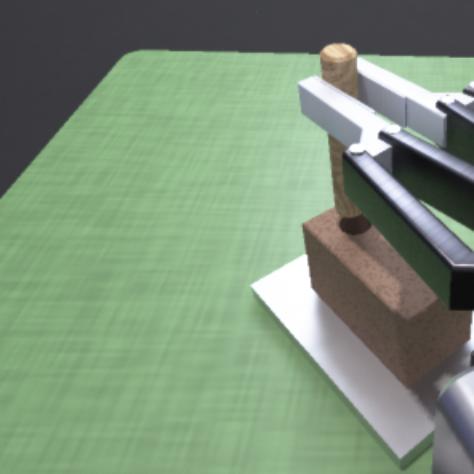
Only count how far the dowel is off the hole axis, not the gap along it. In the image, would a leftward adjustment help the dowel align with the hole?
No

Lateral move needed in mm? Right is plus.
1.7 mm

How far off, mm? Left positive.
1.7 mm
